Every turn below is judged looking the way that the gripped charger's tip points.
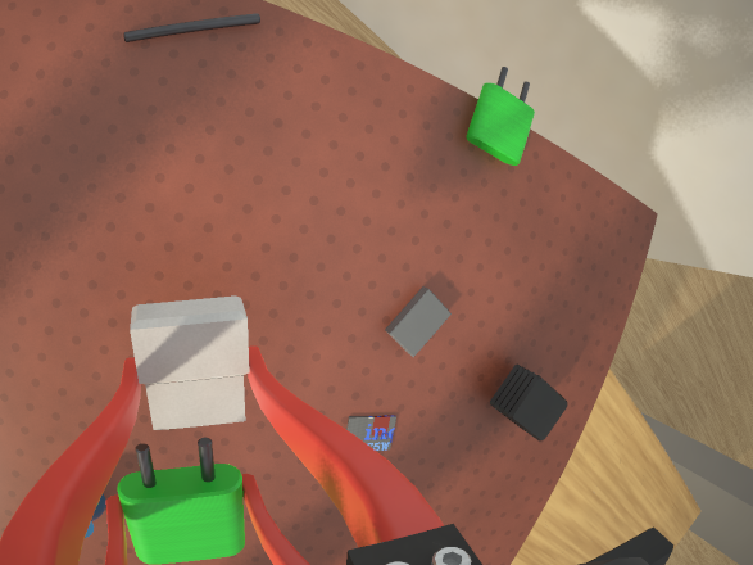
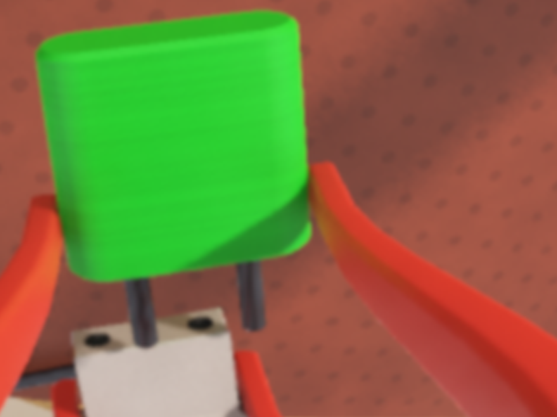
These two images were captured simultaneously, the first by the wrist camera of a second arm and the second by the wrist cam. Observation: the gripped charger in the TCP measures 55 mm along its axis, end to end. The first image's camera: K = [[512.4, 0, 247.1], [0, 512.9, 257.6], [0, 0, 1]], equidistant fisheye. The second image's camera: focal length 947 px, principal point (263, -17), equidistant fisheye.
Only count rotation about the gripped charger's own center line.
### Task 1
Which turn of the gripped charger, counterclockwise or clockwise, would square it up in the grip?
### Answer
clockwise
